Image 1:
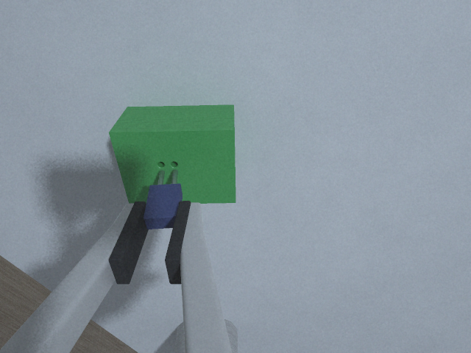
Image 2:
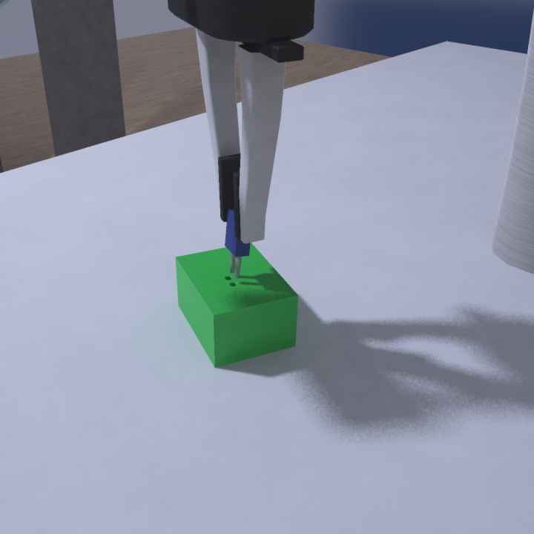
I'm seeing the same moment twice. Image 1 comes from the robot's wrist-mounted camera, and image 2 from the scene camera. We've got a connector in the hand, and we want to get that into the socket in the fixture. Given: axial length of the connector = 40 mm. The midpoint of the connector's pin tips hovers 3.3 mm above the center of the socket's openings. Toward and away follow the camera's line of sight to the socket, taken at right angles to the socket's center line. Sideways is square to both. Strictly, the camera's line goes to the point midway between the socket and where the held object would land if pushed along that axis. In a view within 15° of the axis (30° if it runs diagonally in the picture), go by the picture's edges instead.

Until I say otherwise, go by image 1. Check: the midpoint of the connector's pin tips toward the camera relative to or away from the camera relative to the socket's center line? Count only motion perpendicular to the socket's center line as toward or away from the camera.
Away
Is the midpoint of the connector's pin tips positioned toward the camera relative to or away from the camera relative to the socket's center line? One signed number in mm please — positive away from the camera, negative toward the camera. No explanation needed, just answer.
+2
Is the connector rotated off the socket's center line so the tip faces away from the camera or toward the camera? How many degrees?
Toward, 5 degrees
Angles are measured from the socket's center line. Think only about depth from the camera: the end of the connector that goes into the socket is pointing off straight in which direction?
Toward the camera
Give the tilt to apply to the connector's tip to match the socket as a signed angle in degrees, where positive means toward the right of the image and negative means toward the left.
+6°
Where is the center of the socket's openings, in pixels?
(167, 164)
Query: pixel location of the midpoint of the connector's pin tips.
(168, 171)
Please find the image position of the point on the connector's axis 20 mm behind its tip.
(165, 195)
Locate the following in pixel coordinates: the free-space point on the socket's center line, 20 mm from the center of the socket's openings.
(161, 184)
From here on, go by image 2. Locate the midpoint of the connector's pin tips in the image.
(234, 274)
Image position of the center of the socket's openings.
(230, 281)
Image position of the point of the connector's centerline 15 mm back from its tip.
(236, 252)
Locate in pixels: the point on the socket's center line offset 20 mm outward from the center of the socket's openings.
(230, 252)
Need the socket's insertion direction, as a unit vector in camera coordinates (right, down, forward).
[-0.02, 0.86, 0.51]
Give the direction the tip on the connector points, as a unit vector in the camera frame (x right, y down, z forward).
[-0.11, 0.90, 0.41]
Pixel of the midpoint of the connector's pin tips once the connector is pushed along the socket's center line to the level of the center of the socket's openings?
(234, 279)
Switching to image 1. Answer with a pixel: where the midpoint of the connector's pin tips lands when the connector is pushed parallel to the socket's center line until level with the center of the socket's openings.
(169, 168)
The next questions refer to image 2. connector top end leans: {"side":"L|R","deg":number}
{"side":"R","deg":5}
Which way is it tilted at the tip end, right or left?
left
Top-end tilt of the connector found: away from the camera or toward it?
The top end is tilted 6° away from the camera.
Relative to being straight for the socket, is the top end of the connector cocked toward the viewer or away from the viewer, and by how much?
Away from the viewer, 6°
